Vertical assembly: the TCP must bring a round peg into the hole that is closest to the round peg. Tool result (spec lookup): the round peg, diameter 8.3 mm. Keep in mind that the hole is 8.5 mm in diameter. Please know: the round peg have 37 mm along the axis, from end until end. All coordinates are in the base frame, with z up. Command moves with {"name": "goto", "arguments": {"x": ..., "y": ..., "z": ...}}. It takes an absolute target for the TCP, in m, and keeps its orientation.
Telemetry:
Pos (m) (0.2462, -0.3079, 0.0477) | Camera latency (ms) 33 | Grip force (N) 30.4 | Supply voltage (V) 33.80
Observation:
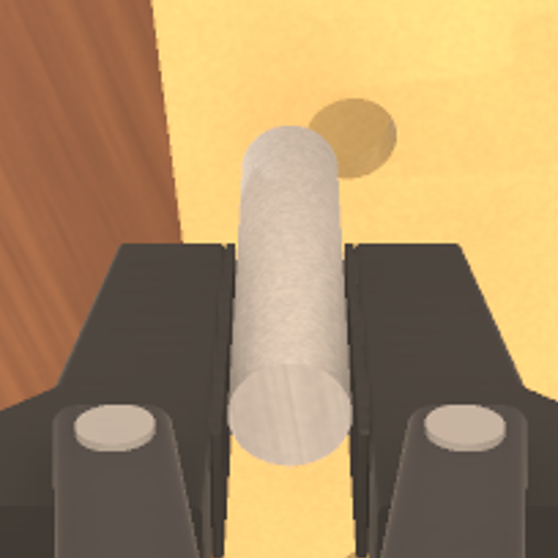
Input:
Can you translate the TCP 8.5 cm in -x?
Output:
{"name": "goto", "arguments": {"x": 0.1612, "y": -0.3079, "z": 0.0477}}

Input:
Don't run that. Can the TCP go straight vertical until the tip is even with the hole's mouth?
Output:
{"name": "goto", "arguments": {"x": 0.2462, "y": -0.3079, "z": 0.0405}}
